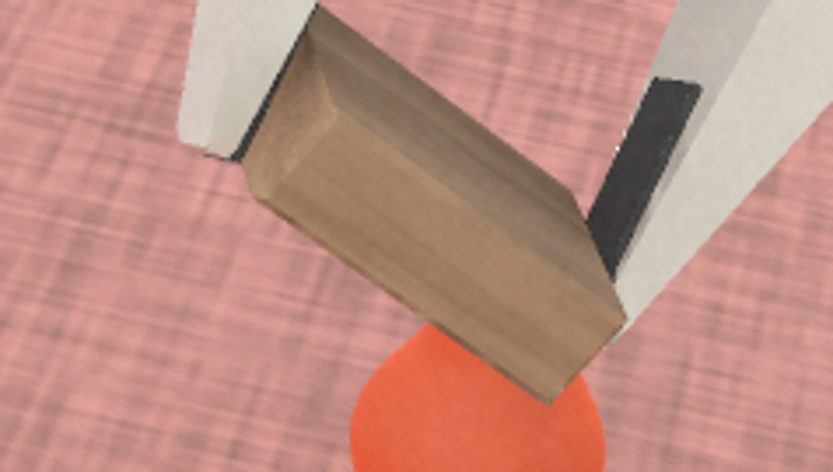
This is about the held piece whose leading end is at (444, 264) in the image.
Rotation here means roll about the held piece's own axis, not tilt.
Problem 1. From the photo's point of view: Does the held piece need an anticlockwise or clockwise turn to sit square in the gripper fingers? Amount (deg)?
Anticlockwise, 8°
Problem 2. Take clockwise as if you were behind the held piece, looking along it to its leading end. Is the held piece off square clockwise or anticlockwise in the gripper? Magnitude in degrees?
Anticlockwise, 8°
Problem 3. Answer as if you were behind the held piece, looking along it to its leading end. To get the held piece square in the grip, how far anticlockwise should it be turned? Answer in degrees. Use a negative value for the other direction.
-8
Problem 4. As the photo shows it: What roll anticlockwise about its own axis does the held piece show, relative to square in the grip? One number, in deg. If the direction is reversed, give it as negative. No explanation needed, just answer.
-8
